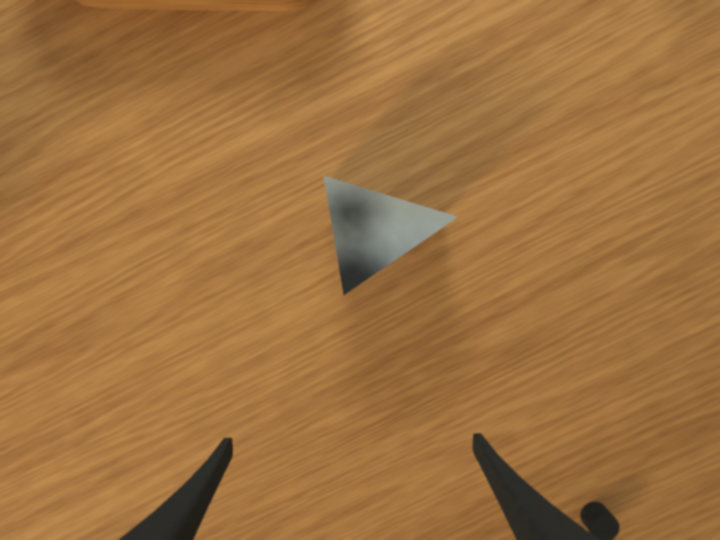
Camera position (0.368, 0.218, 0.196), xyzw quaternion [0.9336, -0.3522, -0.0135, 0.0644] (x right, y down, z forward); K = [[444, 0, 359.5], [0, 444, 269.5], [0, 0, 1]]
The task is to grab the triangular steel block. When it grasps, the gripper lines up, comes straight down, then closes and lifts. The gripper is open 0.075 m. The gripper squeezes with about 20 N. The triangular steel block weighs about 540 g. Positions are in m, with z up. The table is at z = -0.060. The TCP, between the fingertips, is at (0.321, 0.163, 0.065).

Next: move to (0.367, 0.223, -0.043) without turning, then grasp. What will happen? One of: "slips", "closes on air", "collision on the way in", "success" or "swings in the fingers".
collision on the way in

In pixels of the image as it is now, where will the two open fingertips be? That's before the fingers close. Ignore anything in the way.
(271, 206) and (413, 205)
